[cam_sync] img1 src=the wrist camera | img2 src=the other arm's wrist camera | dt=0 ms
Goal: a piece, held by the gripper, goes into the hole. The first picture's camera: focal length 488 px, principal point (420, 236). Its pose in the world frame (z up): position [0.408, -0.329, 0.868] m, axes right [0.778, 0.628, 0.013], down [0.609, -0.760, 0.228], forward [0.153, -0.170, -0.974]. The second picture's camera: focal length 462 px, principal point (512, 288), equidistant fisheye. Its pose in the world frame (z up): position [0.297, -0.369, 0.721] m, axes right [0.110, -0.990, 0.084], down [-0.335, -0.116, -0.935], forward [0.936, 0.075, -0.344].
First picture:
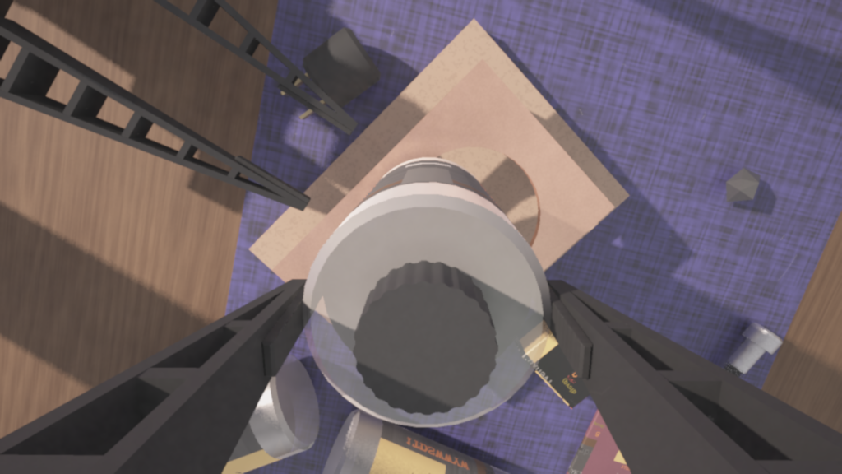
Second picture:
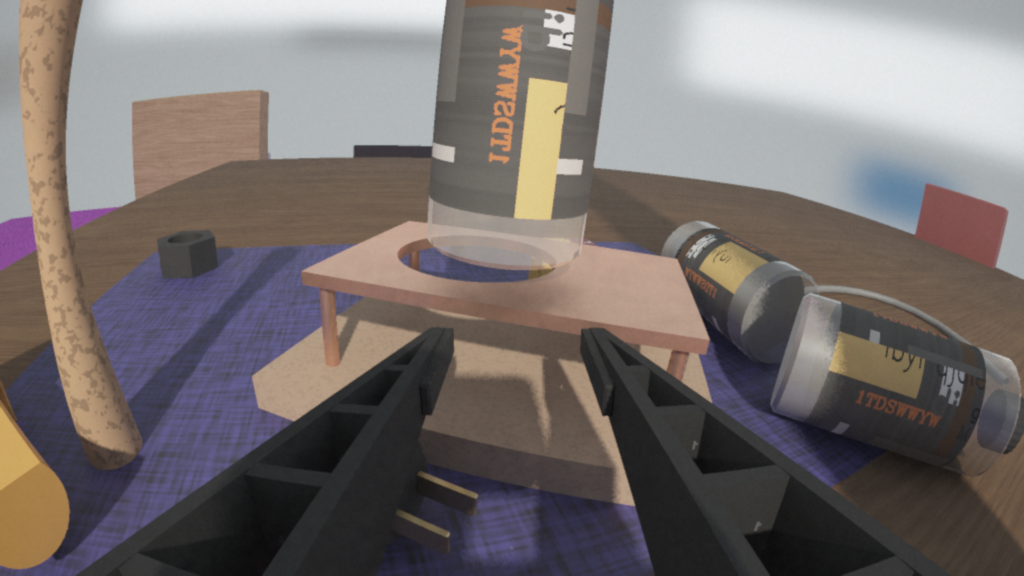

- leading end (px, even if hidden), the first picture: (428, 220)
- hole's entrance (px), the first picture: (471, 217)
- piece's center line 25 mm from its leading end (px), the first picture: (428, 234)
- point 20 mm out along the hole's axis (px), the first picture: (477, 227)
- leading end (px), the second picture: (503, 245)
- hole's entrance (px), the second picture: (477, 255)
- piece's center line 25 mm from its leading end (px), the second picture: (512, 165)
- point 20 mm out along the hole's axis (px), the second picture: (481, 198)
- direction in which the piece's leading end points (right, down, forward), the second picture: [-0.10, 0.92, 0.37]
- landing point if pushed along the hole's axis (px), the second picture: (501, 270)
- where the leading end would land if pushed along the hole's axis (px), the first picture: (428, 216)
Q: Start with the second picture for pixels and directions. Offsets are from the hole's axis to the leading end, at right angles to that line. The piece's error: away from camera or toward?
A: Toward the camera.
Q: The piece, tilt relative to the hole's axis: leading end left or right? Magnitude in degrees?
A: 1.0° left
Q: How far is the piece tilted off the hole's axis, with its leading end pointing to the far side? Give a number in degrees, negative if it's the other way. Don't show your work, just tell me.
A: 1.6
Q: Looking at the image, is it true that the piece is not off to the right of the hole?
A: No
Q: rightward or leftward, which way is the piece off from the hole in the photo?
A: rightward
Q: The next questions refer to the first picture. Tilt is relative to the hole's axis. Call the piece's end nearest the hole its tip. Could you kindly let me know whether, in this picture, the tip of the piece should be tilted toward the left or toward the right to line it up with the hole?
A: The tip should be tilted toward the left.
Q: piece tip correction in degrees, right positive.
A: -1.9
